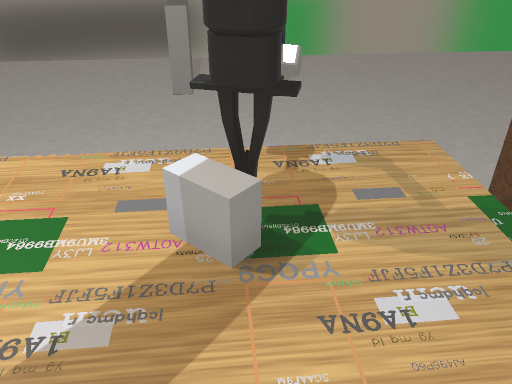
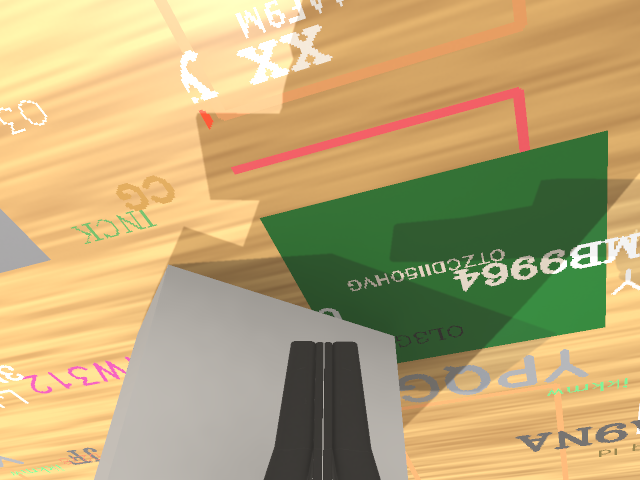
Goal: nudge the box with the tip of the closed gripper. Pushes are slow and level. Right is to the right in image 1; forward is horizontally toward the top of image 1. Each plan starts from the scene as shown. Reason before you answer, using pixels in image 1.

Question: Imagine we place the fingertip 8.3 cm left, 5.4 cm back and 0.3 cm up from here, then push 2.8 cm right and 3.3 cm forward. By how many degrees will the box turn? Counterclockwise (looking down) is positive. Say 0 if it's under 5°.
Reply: Center of mass: (212, 208)
Path: (142, 215) to (182, 194)
Looking along the push, its line passes 3.0 cm left of the center of mass.
Pushing on the left turns it clockwise.
Answer: -25

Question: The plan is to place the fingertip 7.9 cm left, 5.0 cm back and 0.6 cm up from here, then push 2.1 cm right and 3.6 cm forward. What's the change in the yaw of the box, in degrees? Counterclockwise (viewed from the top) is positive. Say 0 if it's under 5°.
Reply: Center of mass: (212, 208)
Path: (148, 210) to (180, 187)
Looking along the push, its line passes 3.6 cm left of the center of mass.
Pushing on the left turns it clockwise.
Answer: -29

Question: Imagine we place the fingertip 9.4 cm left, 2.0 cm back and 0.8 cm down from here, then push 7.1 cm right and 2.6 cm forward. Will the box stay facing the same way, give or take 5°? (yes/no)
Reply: Center of mass: (212, 208)
Path: (140, 204) to (222, 189)
Looking along the push, its line passes 3.6 cm left of the center of mass.
Pushing on the left turns it clockwise.
Answer: no
